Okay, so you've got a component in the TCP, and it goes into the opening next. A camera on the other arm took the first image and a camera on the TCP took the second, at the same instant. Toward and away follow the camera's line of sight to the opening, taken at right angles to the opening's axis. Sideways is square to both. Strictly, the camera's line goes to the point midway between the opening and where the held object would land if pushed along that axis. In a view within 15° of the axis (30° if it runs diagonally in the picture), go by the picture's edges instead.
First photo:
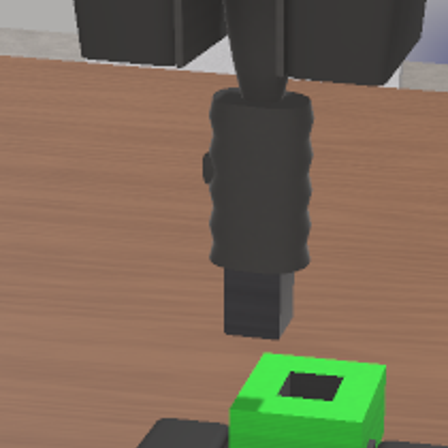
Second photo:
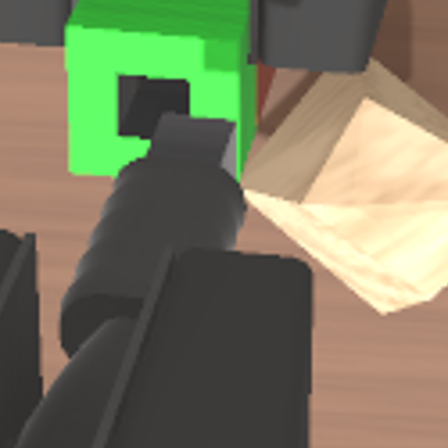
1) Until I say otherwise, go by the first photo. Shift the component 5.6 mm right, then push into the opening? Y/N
Yes. It's already straight, so go ahead.

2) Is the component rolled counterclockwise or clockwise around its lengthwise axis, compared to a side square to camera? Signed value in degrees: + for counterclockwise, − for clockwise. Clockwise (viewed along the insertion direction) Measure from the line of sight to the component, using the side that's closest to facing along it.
-15
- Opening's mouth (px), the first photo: (311, 386)
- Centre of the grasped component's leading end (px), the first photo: (259, 327)
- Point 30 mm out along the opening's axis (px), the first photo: (313, 124)
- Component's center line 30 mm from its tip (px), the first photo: (262, 53)
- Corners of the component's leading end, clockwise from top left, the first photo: (239, 313), (293, 319), (279, 341), (224, 335)
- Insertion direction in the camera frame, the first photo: [-0.08, 0.92, 0.39]
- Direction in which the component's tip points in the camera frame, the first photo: [-0.10, 0.92, 0.38]
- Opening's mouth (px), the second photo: (153, 108)
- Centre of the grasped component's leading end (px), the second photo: (200, 146)
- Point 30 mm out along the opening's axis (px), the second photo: (65, 323)
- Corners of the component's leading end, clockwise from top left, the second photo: (163, 111), (237, 118), (237, 180), (164, 173)
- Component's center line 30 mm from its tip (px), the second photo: (110, 379)
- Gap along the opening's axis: 7.2 mm
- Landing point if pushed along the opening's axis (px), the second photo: (217, 100)
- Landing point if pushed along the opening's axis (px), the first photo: (259, 386)
